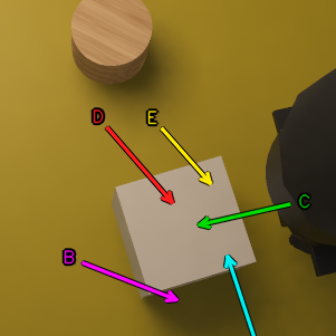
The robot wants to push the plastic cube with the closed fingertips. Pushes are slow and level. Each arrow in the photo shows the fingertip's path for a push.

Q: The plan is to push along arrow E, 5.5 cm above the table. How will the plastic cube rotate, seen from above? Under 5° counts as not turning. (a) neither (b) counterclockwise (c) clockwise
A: c
